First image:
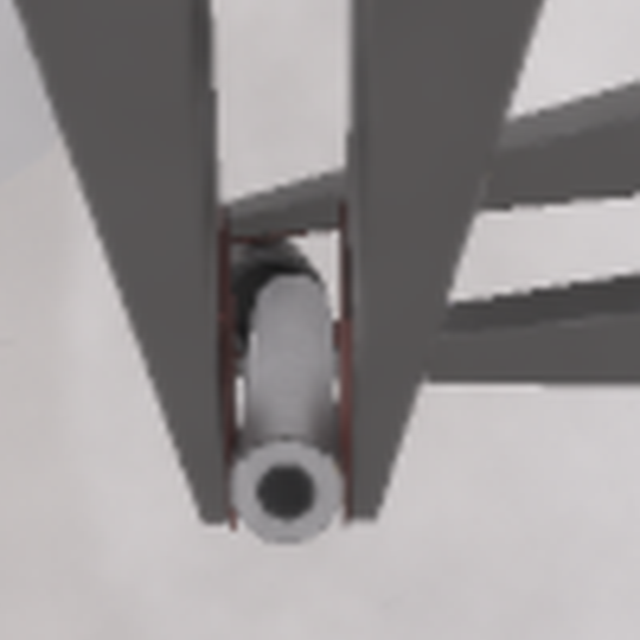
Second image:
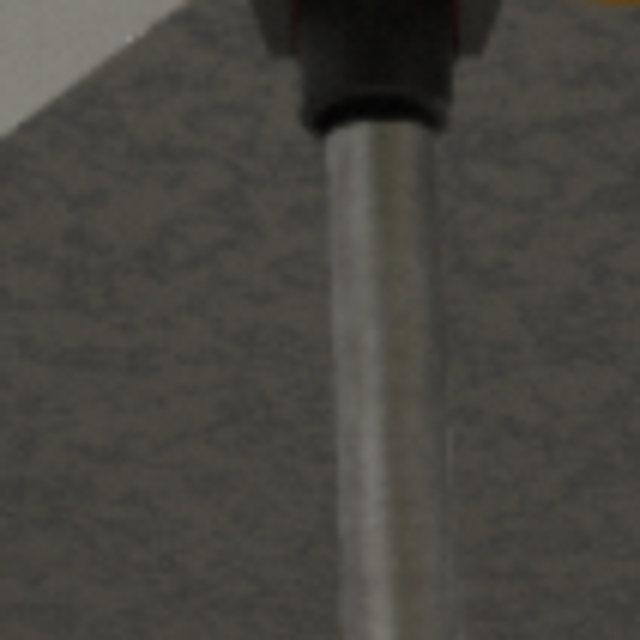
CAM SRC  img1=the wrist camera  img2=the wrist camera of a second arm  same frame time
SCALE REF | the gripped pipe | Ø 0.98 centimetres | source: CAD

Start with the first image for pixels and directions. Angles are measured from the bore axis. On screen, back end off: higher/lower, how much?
Lower, 3°
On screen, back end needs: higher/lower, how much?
Higher, 3°
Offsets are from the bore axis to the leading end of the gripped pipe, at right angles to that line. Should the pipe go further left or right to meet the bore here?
left
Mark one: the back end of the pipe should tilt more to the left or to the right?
right
